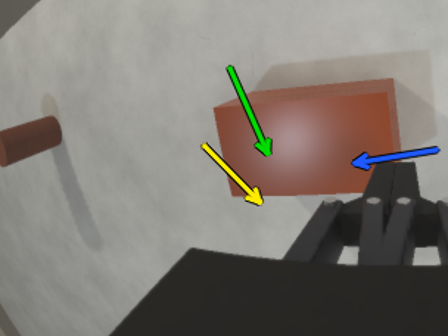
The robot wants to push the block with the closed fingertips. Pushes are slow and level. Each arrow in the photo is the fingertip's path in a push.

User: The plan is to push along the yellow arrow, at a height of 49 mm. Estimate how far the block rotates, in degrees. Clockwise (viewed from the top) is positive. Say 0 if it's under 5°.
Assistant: -24
